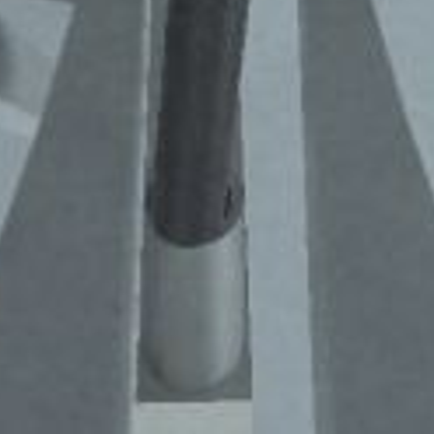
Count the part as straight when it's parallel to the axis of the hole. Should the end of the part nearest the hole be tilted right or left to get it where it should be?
right

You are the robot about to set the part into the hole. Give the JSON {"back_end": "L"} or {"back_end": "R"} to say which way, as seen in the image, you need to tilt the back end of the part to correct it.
{"back_end": "L"}

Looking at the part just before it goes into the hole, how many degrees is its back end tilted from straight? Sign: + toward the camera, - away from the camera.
-4.9°

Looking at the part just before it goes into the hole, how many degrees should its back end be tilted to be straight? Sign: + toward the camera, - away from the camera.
+4.9°

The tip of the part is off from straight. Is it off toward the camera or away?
toward

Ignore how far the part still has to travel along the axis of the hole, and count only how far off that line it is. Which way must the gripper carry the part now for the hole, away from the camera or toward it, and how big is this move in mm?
Away from the camera, 8 mm.

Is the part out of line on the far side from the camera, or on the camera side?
On the camera side, 8 mm.
